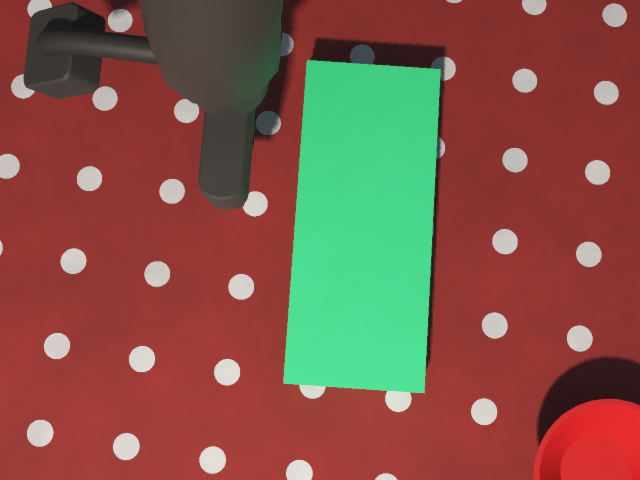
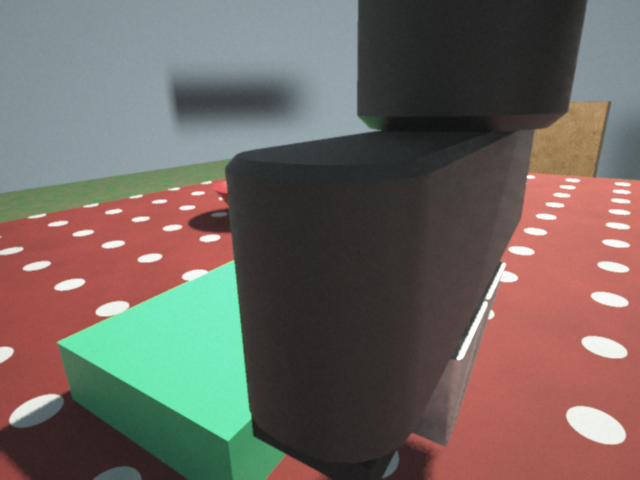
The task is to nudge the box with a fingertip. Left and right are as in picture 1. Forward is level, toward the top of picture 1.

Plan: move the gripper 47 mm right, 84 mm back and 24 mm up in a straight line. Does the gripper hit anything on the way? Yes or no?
No
